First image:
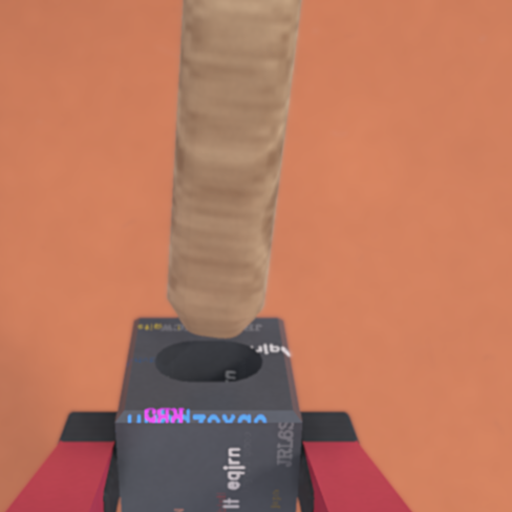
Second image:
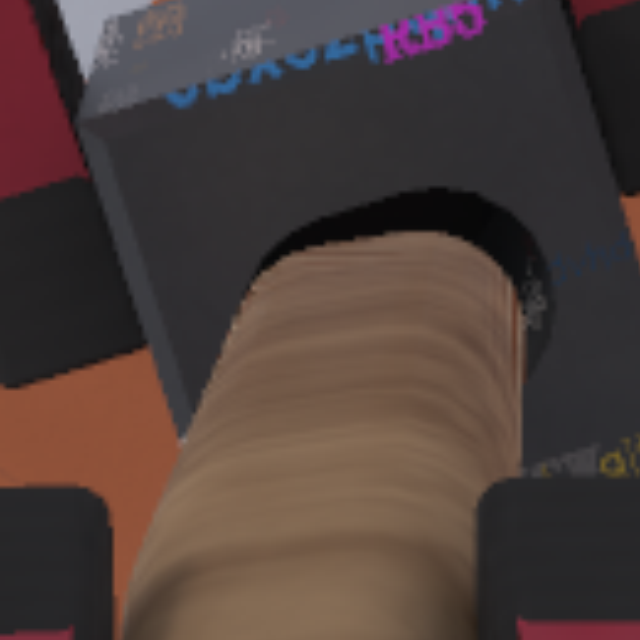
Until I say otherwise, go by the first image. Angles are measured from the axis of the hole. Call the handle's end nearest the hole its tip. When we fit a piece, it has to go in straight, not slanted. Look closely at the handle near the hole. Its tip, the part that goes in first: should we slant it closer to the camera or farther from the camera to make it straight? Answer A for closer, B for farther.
A

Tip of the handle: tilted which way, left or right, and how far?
4.3° to the left

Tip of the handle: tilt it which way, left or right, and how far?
4.3° to the right

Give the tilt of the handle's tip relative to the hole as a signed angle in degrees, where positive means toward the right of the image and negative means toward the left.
-4.3°

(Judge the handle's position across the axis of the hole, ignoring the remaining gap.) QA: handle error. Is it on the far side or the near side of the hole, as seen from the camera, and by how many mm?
Near side, 1.3 mm

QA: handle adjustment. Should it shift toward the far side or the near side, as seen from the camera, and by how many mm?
Far side, 1.3 mm

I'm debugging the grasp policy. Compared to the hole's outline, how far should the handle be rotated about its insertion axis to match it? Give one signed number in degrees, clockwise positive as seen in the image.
-7.6°

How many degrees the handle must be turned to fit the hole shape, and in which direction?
7.6° counterclockwise

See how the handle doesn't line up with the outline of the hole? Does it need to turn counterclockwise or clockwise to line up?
counterclockwise
